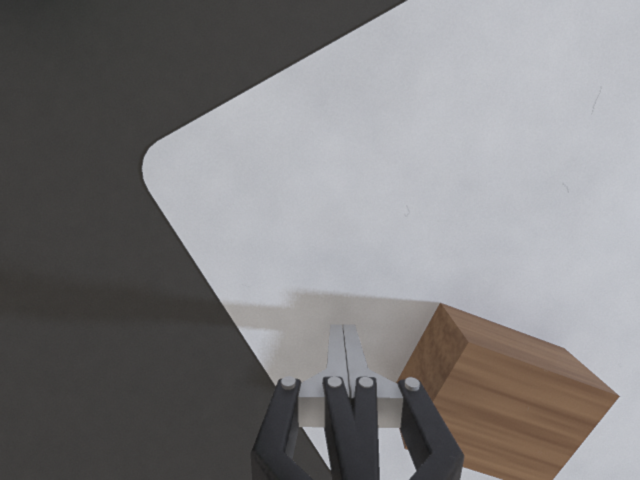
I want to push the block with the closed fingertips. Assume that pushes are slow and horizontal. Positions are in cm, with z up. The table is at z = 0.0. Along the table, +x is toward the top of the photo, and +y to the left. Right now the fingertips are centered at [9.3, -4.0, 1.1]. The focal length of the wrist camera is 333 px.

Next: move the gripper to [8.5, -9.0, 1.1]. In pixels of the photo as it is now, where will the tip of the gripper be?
[451, 352]

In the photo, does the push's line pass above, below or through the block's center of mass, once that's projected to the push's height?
Above it

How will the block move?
It slides, and turns clockwise by about 10° (seen from above).
